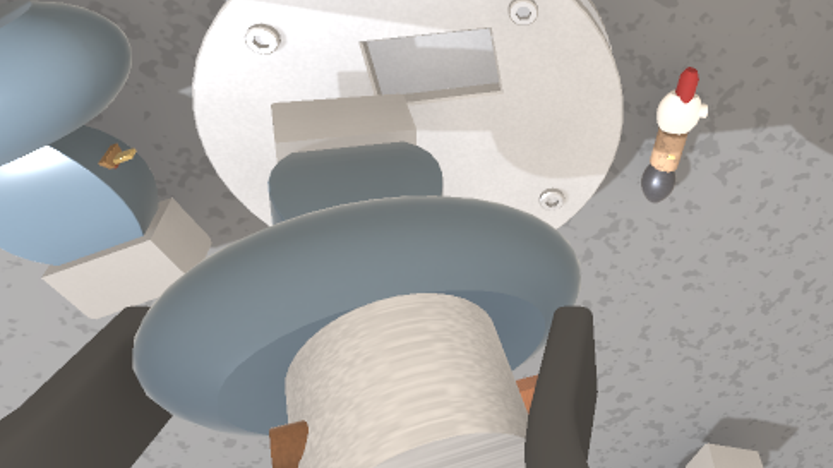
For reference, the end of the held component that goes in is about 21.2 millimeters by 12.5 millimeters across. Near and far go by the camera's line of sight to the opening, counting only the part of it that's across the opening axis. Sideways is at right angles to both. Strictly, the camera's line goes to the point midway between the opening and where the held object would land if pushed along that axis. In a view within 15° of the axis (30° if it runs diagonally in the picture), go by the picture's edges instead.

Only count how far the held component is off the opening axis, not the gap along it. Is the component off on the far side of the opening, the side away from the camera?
Yes
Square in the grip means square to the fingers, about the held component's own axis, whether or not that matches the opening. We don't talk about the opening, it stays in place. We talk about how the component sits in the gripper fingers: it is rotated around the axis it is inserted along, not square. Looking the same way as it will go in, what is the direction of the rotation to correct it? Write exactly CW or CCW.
CCW
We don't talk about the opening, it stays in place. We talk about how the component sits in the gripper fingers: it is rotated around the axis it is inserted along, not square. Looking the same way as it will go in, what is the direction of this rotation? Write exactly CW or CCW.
CW
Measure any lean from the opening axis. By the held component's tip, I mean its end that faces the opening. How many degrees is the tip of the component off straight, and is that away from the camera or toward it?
6°, away from the camera
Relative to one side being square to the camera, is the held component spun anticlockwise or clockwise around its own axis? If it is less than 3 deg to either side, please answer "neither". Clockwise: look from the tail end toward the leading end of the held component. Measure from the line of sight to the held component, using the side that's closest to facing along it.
Clockwise
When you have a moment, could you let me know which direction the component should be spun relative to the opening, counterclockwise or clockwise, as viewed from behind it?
Counterclockwise
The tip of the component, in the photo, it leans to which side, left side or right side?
left
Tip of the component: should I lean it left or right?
Right.
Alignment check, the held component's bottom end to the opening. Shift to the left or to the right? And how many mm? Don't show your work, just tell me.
Right, 14 mm
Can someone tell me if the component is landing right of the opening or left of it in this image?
It's landing left of it.
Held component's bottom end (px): [340, 126]
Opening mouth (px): [434, 68]
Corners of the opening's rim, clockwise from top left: [362, 43], [489, 29], [500, 92], [380, 107]
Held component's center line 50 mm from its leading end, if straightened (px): [280, 348]
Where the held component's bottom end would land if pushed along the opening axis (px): [347, 100]
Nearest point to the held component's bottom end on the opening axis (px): [431, 93]
